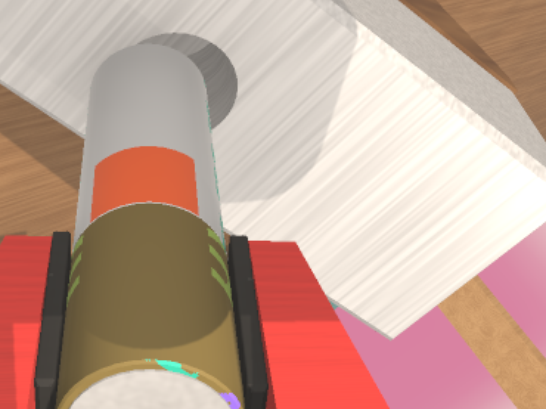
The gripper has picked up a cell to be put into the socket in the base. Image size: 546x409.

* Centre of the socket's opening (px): (174, 88)
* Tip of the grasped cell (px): (148, 94)
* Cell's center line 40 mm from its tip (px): (149, 335)
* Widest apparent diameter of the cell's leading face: 116 px
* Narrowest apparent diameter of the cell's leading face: 101 px
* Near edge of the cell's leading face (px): (146, 42)
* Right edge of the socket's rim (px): (237, 86)
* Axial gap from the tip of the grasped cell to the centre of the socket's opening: 1.7 mm
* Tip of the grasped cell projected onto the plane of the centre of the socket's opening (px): (148, 86)
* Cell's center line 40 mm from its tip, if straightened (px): (149, 349)
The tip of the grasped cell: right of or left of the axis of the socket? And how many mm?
Left, 3.3 mm
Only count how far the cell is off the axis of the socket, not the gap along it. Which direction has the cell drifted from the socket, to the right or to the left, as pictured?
It has drifted to the left.
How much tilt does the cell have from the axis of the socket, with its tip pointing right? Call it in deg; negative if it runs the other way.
-0.1
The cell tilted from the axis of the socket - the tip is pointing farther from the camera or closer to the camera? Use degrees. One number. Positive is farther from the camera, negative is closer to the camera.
2.3
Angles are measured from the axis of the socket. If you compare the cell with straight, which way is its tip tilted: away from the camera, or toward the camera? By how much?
Away from the camera, 2.3 degrees
